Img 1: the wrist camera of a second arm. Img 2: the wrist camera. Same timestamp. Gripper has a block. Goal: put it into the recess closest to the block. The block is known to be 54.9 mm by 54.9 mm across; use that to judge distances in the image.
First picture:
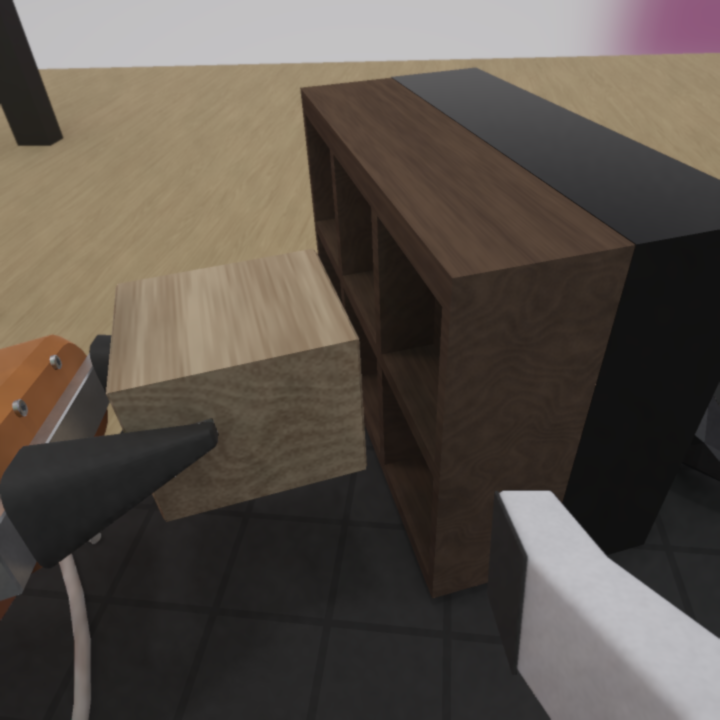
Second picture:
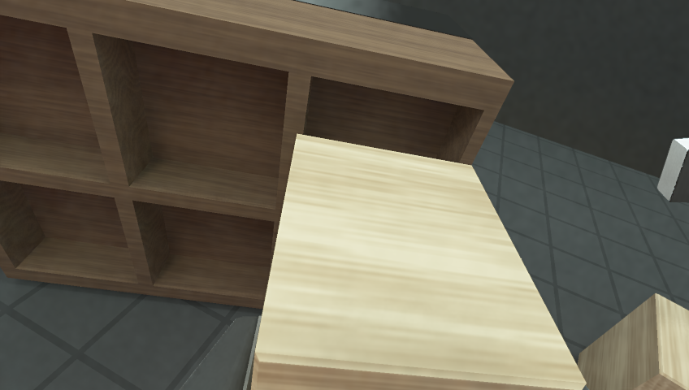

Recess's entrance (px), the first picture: (404, 336)
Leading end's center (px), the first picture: (341, 356)
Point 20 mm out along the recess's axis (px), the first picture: (347, 347)
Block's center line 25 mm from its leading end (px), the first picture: (268, 372)
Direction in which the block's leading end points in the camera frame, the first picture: [0.96, -0.21, 0.19]
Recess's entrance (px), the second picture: (377, 166)
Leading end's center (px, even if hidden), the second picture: (364, 214)
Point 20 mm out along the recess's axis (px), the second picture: (381, 199)
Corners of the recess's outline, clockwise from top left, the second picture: (311, 76), (484, 110), (425, 232), (292, 212)
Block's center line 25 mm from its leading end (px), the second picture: (369, 270)
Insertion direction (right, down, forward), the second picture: [0.02, -0.62, 0.78]
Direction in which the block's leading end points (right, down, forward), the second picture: [-0.01, -0.63, 0.78]
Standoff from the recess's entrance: 21.5 mm
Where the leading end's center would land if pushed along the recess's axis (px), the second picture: (362, 178)
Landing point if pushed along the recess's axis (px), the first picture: (401, 344)
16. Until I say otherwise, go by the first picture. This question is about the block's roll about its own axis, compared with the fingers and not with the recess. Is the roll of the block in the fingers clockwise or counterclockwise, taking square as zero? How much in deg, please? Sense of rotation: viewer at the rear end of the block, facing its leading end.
16° clockwise
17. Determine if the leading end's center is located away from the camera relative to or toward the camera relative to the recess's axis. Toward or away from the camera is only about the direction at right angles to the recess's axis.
Away
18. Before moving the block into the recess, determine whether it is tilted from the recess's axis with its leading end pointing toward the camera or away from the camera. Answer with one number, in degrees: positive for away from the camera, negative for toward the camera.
1
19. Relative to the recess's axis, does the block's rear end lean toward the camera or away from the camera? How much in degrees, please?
1° toward
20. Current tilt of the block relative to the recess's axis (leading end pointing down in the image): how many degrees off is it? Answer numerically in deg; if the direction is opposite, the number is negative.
-1
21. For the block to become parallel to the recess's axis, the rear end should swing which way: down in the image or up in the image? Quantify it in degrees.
1° up
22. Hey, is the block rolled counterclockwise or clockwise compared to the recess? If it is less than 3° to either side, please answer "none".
none
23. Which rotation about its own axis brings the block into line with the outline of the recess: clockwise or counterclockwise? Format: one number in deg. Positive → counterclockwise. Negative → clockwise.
1
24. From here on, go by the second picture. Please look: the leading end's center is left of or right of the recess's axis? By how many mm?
6.1 mm left
